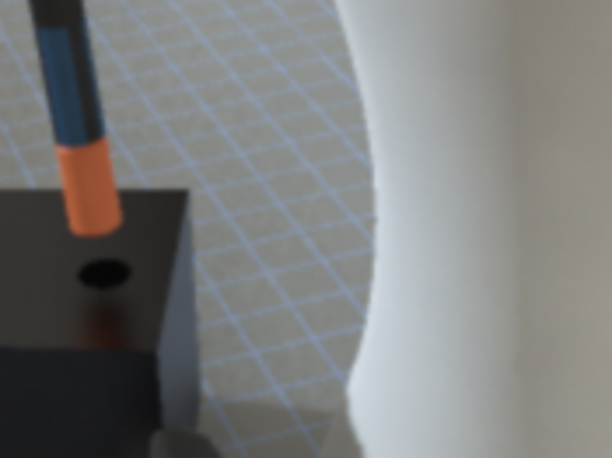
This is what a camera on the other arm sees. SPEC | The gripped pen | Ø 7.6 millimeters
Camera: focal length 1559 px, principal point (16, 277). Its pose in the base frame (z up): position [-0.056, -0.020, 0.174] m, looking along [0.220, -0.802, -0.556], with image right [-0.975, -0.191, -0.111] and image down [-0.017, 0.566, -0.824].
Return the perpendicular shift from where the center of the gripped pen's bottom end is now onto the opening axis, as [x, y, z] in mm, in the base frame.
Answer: [-0.7, 1.1, 0.0]
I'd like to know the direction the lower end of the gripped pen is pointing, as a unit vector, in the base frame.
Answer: [-0.09, 0.09, -0.99]
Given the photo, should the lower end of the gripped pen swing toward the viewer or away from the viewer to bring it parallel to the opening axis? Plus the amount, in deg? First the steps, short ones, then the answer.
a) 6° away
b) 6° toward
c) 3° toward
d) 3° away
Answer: Lower end at (97, 228)
30 mm back along its center line: (62, 38)
If it were straight, that would be at (79, 45)
The difference has a component of 10.4 px away from the viewer
At about 3.13 px/mm, that's 10.4 / 3.13 = 3.3 mm
Its top leans asin(3.3 / 30) = 6° that way, so its lower end points toward the viewer
=> a
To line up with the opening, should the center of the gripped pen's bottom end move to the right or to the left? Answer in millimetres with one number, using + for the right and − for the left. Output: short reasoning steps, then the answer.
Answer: Lower end at (97, 228), opening at (104, 273)
Gap along the axis ≈ 7.3 mm
Pushed straight in, it lands at (101, 269)
Its miss has a component of 3.1 px to the left
Scale that way ≈ 6.64 px/mm
Offset = 3.1 / 6.64 = 0.5 mm
=> 0.5
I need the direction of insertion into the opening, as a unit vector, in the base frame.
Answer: [0.00, 0.00, -1.00]
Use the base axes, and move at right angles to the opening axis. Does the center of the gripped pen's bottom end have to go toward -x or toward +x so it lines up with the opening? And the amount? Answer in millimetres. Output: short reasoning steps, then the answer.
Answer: Move to the right ≈ 0.5 mm, along [-0.98, -0.20, 0.00]
Move away from the viewer ≈ -1.2 mm, along [0.20, -0.98, 0.00]
x: 0.5 × -0.98 + -1.2 × 0.2 = -0.7 mm
=> -x, 0.7 mm
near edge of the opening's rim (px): (106, 289)
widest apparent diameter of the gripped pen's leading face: 37 px
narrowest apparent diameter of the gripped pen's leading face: 16 px
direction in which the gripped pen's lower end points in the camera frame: [0.18, 0.87, 0.45]
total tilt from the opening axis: 8°
